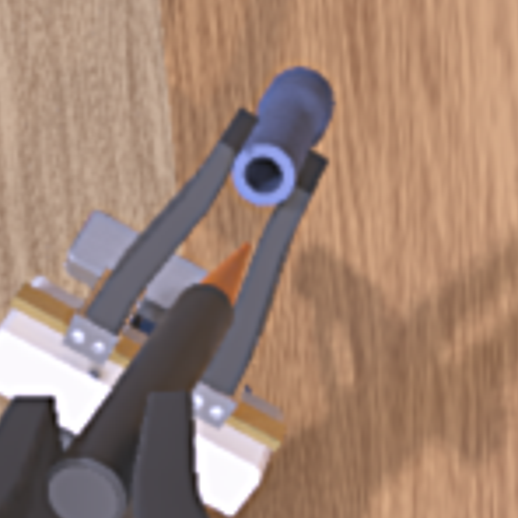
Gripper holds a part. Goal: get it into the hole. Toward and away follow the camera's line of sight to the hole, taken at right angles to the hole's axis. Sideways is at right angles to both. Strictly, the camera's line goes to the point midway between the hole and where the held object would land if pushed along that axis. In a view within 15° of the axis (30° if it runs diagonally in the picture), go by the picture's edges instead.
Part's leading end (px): (247, 246)
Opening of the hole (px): (263, 175)
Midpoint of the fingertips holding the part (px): (107, 454)
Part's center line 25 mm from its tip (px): (223, 283)
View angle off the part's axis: 23°
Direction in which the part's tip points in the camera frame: [0.19, -0.45, 0.87]

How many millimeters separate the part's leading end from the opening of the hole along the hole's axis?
Hard to tell from this far: roughly 44 to 74 mm. A closer look would help.
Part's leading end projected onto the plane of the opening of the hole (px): (278, 180)

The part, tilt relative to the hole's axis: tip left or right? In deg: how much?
3° right

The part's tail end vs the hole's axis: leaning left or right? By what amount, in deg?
3° left

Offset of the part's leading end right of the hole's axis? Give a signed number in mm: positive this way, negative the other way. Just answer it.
4.3

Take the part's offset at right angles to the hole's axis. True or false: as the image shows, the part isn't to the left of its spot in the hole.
True

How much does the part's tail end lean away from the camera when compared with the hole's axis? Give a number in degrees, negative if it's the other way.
-2
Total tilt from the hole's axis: 4°
